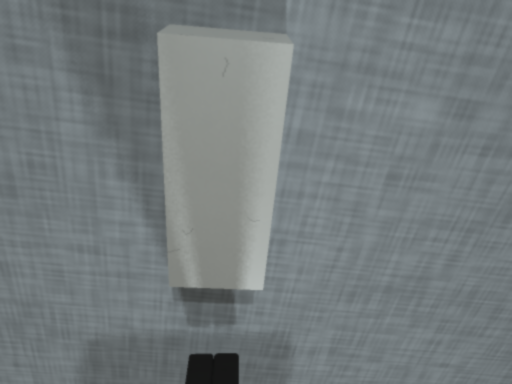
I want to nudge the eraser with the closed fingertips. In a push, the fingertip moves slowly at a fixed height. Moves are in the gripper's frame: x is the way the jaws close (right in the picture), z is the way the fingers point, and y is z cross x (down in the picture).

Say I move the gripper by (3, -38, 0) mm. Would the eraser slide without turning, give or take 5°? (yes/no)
yes
